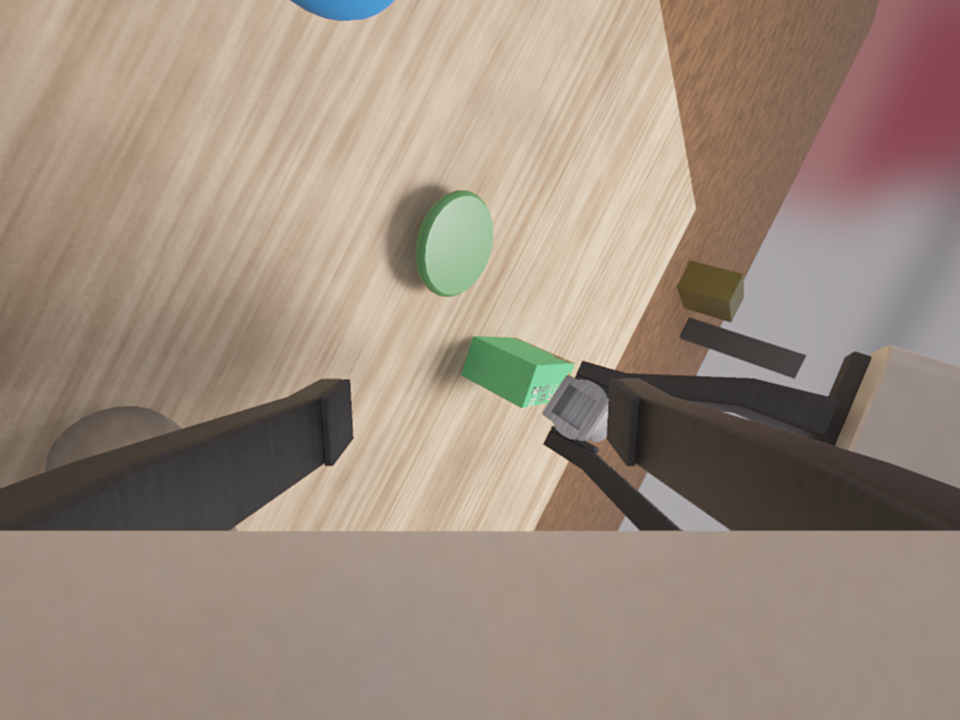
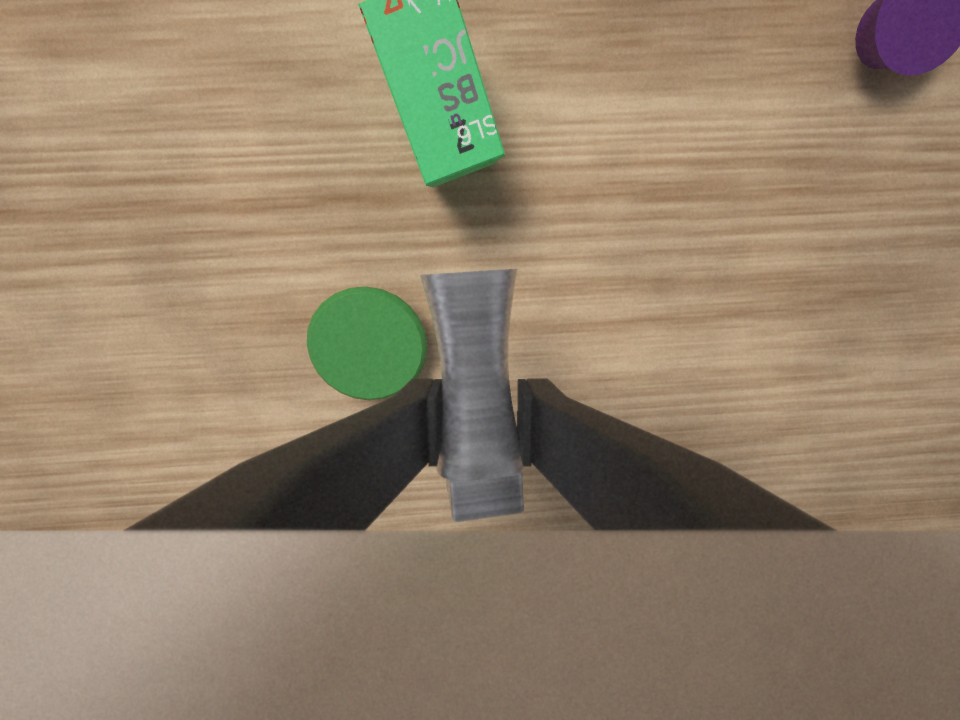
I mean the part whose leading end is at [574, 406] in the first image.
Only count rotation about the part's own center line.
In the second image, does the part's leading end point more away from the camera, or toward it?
Away
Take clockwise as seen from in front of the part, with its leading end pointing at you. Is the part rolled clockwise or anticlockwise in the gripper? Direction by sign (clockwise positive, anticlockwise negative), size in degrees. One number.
+9
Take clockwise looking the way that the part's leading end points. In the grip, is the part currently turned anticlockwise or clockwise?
Anticlockwise
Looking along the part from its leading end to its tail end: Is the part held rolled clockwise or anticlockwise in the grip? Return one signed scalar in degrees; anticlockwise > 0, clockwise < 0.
-9
